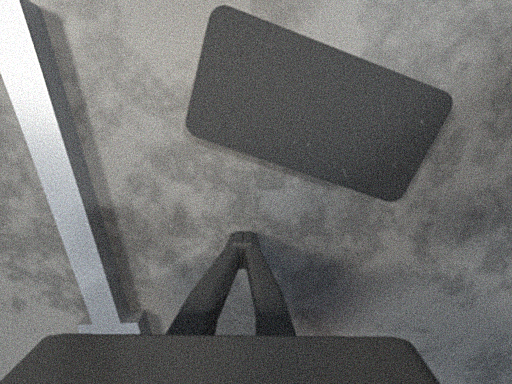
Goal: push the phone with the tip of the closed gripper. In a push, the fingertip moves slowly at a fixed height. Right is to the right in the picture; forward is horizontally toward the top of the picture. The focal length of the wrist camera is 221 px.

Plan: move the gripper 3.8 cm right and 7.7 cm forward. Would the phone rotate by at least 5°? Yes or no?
No
